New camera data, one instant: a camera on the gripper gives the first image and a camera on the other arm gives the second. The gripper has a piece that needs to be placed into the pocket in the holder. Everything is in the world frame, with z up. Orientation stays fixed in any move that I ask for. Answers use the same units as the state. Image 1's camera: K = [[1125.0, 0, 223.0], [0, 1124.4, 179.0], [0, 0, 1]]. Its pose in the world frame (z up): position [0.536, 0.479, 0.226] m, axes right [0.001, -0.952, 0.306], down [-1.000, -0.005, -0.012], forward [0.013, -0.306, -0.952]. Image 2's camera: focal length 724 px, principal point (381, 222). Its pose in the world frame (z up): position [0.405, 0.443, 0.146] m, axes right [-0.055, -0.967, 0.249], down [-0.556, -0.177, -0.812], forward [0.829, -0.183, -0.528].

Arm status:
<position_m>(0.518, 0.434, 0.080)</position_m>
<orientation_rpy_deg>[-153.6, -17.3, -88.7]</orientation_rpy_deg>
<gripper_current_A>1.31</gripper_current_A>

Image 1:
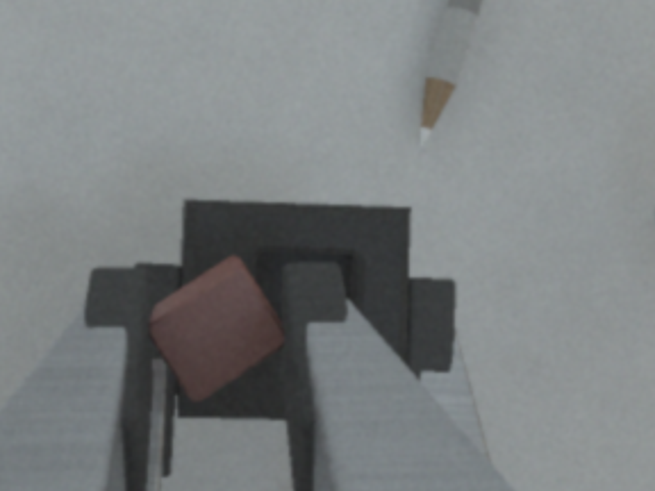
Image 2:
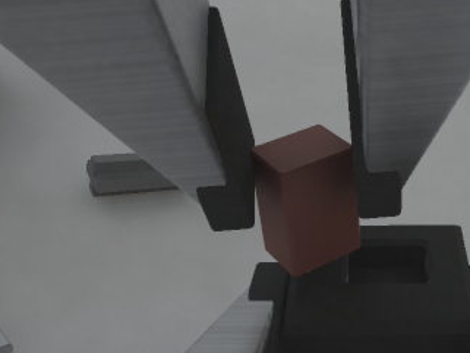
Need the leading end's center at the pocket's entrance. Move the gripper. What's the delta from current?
(0.002, -0.015, -0.001)
